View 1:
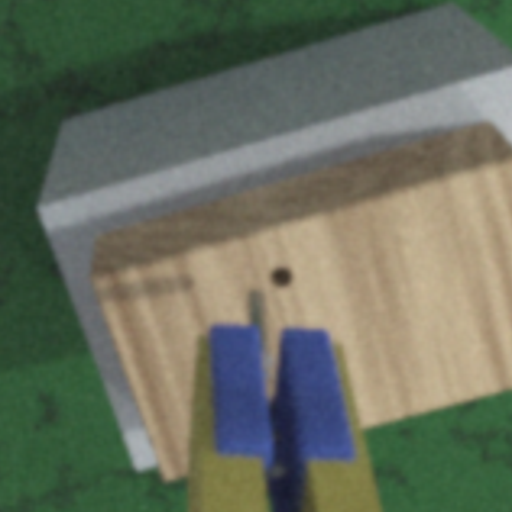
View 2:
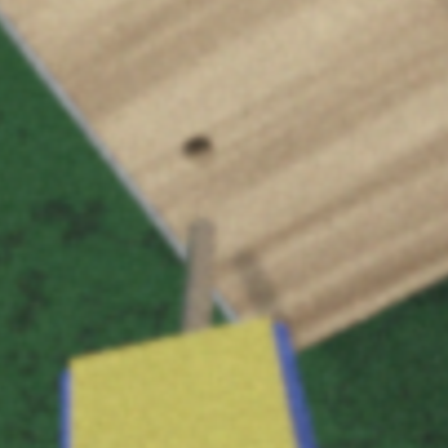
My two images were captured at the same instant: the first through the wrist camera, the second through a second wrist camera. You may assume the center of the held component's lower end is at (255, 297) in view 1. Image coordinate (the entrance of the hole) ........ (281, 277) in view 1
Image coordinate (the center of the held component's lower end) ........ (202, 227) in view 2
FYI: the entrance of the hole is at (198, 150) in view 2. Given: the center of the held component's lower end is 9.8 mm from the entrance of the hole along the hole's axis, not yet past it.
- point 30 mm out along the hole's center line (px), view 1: (299, 356)
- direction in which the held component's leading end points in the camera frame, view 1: [0.03, -0.33, 0.94]
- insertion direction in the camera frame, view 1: [0.00, -0.34, 0.94]
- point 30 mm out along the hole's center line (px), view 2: (189, 280)
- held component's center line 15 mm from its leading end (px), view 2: (197, 299)
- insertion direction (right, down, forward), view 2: [0.10, -0.46, 0.88]
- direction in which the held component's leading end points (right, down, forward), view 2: [0.11, -0.49, 0.86]
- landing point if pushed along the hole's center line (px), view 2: (204, 187)
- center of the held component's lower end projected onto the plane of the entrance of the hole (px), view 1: (251, 274)
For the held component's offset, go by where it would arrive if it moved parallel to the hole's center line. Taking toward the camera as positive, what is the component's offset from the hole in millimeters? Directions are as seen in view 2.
-5.2 mm
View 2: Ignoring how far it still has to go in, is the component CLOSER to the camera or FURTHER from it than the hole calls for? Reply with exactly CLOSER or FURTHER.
FURTHER
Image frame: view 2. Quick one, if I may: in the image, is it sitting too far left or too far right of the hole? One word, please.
right
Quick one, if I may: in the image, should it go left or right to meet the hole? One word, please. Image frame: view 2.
left
